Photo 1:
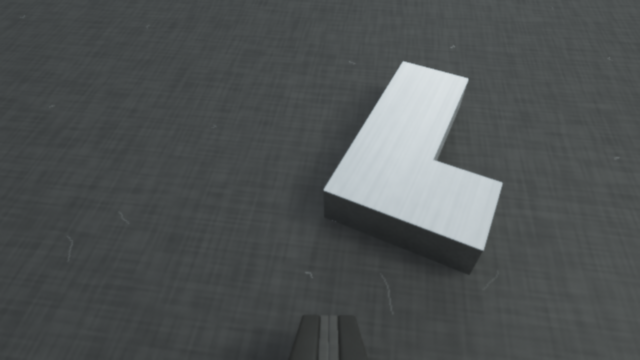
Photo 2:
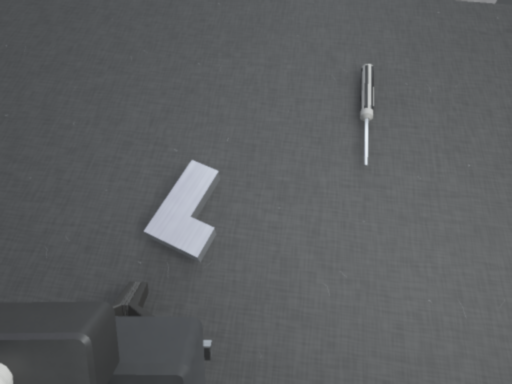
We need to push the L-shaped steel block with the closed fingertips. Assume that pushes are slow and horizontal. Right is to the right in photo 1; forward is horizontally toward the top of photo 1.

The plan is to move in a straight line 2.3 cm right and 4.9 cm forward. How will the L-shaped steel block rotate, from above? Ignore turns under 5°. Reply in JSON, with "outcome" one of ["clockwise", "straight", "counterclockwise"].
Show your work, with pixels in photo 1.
The push goes from [328, 334] to [394, 189].
In photo 1, it goes mostly up.
The center of mass is at [411, 157]. Projected to the push's height, it's at [412, 153].
The push's line passes through the center of mass.
Pushing up, through the center of mass, slides it with almost no turn.
Answer: {"outcome": "straight"}

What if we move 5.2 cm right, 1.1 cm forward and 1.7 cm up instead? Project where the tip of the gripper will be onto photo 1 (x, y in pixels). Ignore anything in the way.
[532, 267]

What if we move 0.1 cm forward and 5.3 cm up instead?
[329, 217]

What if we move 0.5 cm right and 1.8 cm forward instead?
[345, 273]

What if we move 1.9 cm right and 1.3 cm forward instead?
[393, 290]

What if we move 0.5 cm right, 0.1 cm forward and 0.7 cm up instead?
[348, 319]

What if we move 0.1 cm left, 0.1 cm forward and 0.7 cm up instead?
[324, 320]
